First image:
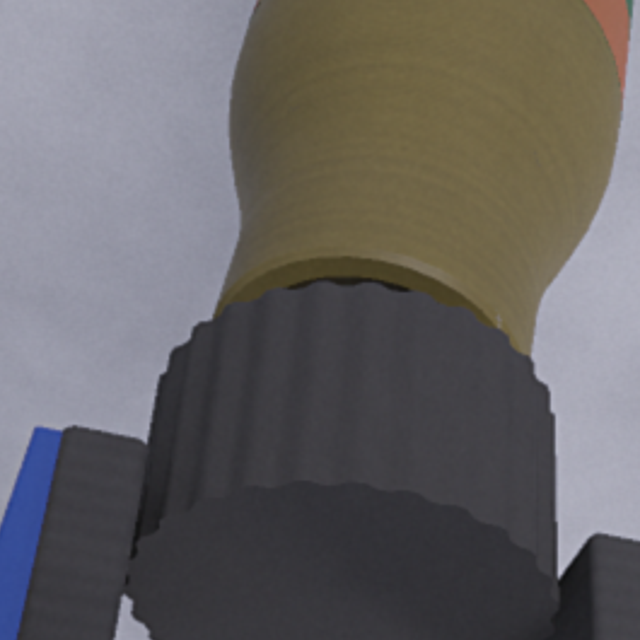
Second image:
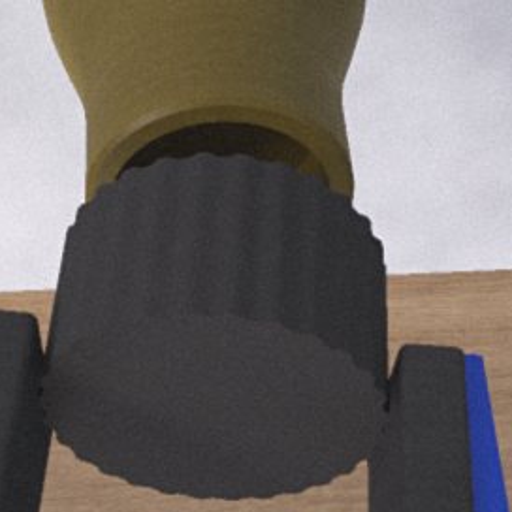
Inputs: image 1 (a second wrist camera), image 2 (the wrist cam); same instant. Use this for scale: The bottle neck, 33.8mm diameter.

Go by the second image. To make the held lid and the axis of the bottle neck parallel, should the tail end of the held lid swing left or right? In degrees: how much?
right, 6.7°

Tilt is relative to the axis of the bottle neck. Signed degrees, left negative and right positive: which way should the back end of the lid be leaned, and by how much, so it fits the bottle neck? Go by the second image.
+6.7°

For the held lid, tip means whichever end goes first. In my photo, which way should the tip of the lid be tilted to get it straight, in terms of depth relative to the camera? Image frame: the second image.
Toward the camera

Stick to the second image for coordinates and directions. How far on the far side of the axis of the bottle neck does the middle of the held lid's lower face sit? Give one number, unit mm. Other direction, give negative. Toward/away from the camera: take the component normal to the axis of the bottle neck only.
2.4

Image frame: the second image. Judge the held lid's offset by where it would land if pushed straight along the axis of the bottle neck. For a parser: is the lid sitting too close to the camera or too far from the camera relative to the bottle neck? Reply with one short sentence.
It is too far from the camera.

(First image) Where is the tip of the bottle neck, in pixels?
(364, 379)

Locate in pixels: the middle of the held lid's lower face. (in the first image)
(355, 427)

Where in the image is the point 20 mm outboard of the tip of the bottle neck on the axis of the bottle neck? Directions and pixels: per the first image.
(329, 529)

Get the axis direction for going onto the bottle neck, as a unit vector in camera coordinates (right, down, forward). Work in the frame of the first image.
[0.16, -0.83, 0.53]

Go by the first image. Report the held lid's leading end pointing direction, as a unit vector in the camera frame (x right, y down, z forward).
[0.05, -0.86, 0.50]

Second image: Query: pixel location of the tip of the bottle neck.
(220, 205)

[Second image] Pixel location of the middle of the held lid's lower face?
(224, 272)

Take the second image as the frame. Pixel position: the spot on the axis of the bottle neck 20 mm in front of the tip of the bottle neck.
(230, 336)

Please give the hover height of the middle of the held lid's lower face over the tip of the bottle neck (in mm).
8.8 mm

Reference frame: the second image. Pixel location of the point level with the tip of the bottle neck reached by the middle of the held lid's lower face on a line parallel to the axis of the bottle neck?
(220, 218)

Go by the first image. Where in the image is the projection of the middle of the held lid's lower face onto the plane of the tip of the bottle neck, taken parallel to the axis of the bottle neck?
(369, 364)
